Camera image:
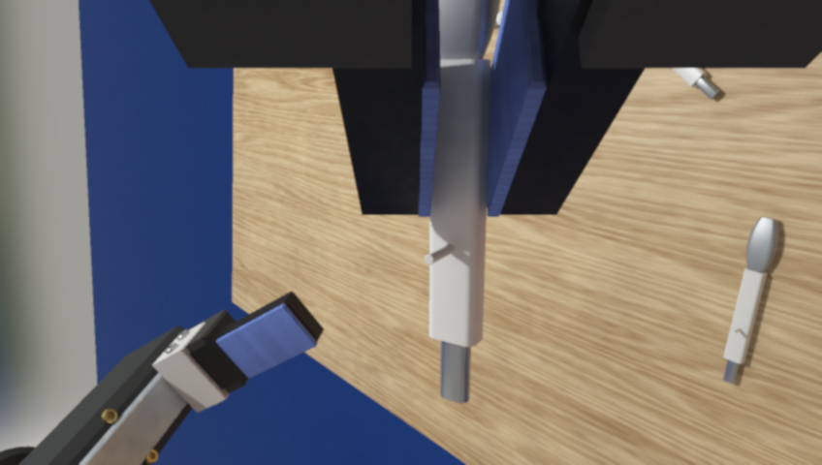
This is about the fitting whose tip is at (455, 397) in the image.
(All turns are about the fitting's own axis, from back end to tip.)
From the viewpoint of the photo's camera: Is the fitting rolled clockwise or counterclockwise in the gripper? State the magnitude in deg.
clockwise, 31°
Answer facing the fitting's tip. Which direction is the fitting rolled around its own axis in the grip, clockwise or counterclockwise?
counterclockwise
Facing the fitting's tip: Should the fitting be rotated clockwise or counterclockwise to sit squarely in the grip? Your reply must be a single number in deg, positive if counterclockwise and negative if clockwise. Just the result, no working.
-31
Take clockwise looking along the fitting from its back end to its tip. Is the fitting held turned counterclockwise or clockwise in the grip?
clockwise
